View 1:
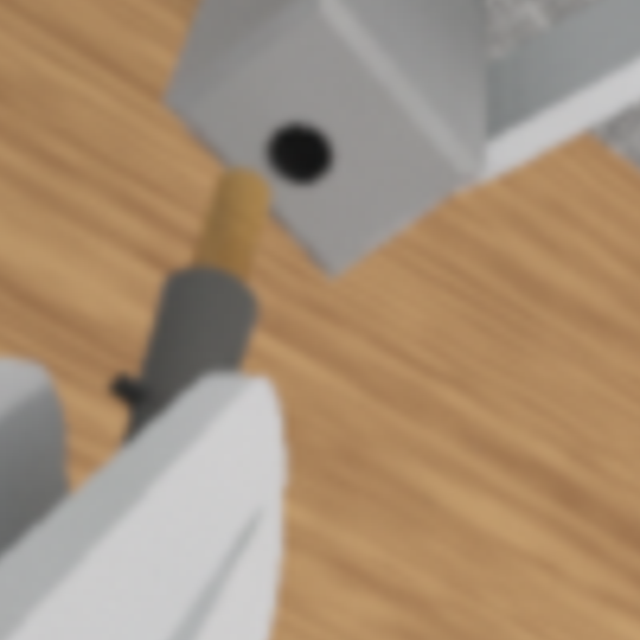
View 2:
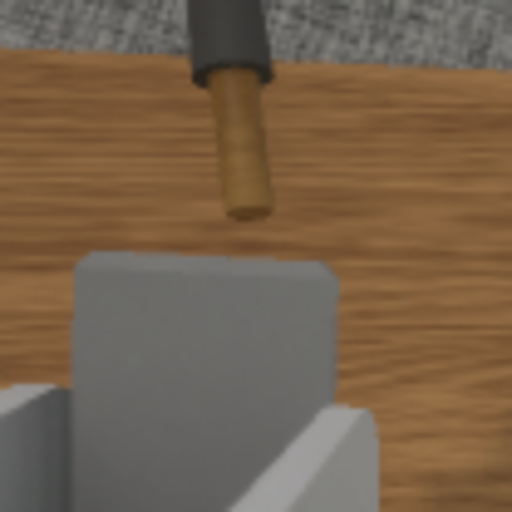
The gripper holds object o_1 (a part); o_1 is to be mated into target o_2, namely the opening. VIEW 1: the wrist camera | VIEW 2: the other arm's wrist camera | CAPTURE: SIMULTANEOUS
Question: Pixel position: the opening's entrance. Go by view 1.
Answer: (300, 154)
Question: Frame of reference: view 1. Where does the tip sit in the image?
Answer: (244, 187)
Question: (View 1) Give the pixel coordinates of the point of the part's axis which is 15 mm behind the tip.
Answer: (207, 310)
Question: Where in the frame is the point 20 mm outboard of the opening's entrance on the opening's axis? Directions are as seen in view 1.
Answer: (278, 258)
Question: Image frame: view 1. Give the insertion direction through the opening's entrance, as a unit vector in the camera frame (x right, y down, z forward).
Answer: [-0.10, -0.54, 0.84]
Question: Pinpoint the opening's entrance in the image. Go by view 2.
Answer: (226, 257)
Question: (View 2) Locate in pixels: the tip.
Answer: (249, 213)
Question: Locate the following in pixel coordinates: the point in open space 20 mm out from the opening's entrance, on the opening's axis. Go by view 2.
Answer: (230, 41)
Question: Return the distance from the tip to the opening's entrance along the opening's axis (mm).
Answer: 4.3
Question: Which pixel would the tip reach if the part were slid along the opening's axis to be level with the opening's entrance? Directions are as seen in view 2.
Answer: (248, 258)
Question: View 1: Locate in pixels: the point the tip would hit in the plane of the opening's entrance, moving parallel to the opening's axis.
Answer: (249, 167)
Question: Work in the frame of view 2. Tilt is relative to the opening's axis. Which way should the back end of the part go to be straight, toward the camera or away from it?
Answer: Toward the camera, by 16°.
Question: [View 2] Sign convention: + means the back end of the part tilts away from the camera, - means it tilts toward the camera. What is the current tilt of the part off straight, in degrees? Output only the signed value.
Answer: +16
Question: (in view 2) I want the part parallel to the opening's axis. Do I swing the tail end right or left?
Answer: right
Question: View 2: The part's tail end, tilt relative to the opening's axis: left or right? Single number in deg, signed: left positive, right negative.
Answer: 7
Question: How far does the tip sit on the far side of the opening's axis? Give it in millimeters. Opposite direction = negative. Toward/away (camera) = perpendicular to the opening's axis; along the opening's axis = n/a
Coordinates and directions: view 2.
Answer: 4.1
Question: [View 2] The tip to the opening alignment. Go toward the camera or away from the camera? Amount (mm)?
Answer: 4.1 mm toward
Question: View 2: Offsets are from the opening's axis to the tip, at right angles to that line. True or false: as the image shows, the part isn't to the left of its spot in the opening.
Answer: True
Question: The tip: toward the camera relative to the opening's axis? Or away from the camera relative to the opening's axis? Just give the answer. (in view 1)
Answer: away
